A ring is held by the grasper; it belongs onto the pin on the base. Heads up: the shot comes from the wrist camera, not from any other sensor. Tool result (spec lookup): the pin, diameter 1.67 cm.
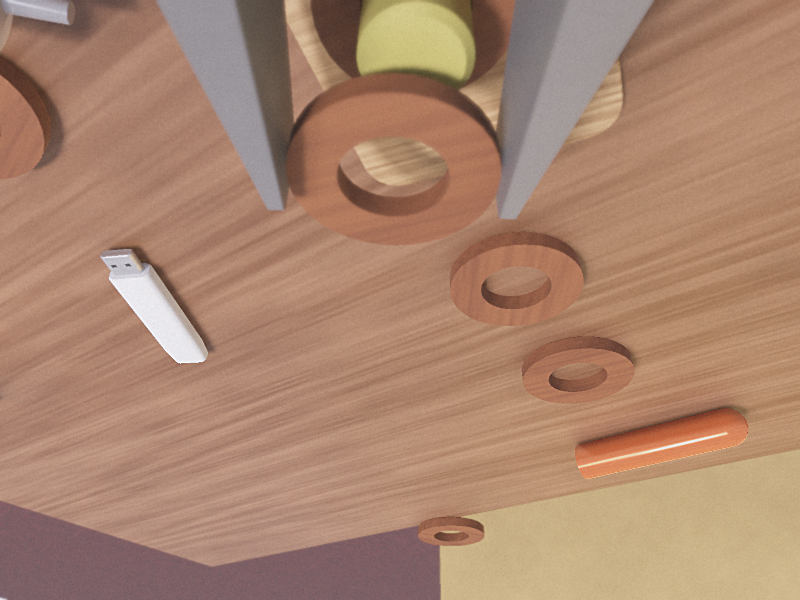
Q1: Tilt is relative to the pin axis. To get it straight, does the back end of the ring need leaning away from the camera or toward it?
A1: Toward the camera

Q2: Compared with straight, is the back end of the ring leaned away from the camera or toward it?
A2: Away from the camera

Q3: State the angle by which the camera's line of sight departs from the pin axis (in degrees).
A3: 33

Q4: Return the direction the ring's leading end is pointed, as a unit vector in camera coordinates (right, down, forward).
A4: [0.03, -0.83, 0.55]

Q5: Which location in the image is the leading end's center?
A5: (394, 159)

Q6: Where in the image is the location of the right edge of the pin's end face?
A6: (465, 65)

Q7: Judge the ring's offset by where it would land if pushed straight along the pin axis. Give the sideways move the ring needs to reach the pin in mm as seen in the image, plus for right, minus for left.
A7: +2.9 mm

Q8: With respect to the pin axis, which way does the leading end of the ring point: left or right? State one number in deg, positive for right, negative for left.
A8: 0

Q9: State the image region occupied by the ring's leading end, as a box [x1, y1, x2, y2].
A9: [289, 71, 498, 225]

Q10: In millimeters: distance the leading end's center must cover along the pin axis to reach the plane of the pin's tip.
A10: 2.6 mm

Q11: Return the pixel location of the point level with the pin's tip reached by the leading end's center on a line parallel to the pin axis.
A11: (394, 148)

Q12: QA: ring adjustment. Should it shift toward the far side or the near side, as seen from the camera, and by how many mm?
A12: Near side, 15.1 mm

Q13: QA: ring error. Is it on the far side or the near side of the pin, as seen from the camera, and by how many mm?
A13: Far side, 15.1 mm

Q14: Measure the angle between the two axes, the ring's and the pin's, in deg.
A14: 4
